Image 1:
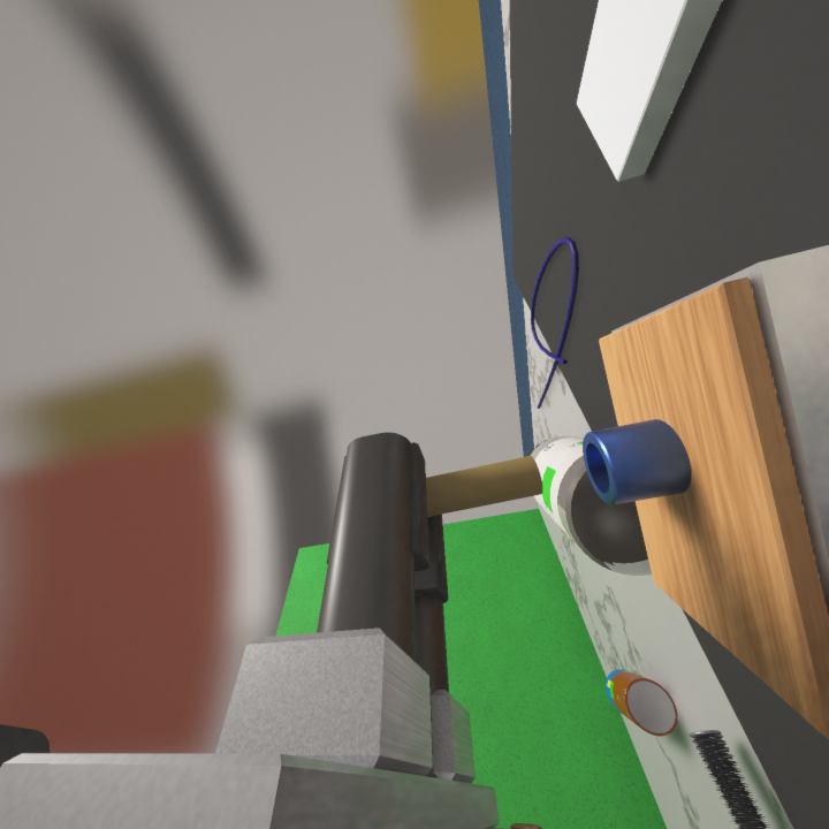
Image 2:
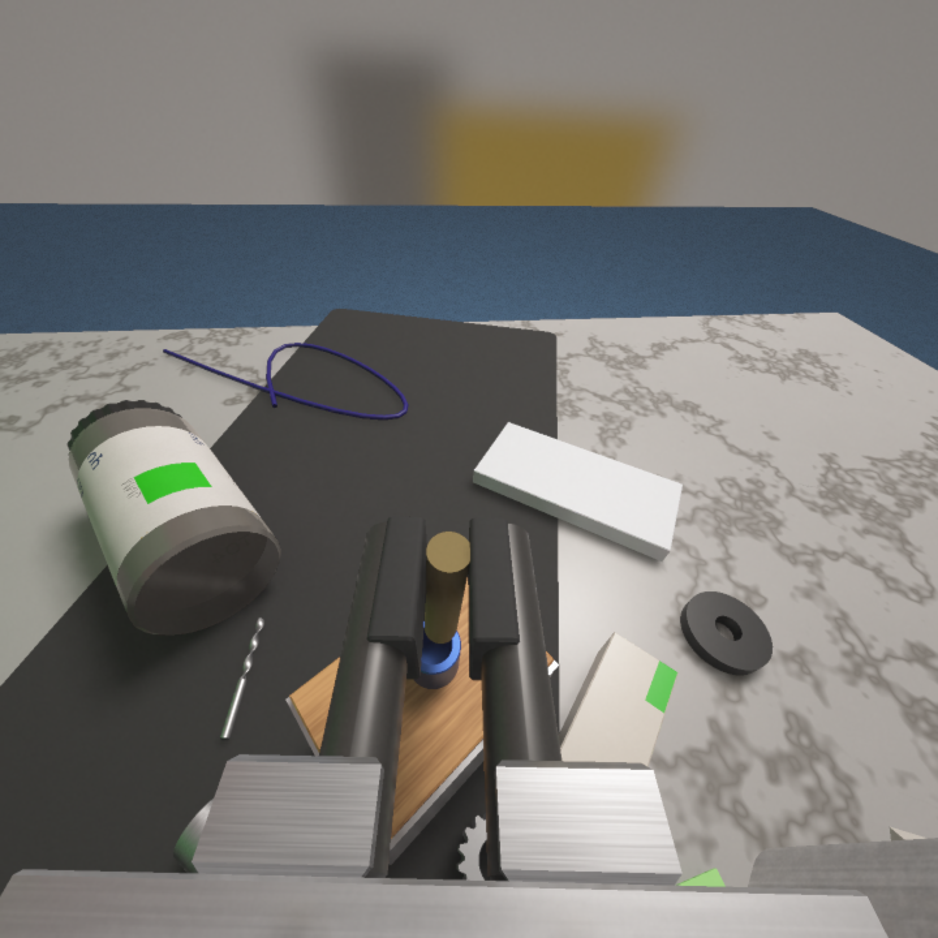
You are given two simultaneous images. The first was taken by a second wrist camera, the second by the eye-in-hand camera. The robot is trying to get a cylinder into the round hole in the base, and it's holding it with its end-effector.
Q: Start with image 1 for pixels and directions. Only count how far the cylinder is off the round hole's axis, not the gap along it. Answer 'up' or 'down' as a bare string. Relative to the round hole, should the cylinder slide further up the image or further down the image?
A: down
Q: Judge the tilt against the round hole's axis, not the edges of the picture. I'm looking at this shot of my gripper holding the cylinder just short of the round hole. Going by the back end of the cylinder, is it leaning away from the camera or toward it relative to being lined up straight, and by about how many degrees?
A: Toward the camera, 3°
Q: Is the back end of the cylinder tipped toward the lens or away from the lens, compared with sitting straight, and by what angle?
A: Toward the lens, 3°
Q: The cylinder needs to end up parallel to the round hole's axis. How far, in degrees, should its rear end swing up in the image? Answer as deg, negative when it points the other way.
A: 1
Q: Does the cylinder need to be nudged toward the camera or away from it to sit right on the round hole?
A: Away from it
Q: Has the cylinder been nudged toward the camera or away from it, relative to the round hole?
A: Toward it
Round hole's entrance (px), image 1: [597, 468]
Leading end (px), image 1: [535, 474]
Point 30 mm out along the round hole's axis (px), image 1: [473, 490]
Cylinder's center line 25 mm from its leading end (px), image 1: [434, 495]
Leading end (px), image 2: [440, 626]
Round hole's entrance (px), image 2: [433, 644]
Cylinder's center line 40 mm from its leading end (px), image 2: [448, 559]
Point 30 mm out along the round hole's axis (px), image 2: [432, 600]
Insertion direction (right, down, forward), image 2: [-0.03, 0.70, 0.72]
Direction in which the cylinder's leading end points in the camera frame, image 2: [-0.06, 0.66, 0.75]
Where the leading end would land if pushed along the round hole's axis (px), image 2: [440, 645]
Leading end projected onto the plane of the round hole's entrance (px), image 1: [598, 463]
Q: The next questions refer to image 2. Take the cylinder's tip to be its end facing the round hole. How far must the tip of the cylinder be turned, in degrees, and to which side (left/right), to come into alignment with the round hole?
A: 2 degrees, right
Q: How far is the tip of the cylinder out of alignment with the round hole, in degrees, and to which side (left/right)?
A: 2 degrees, left
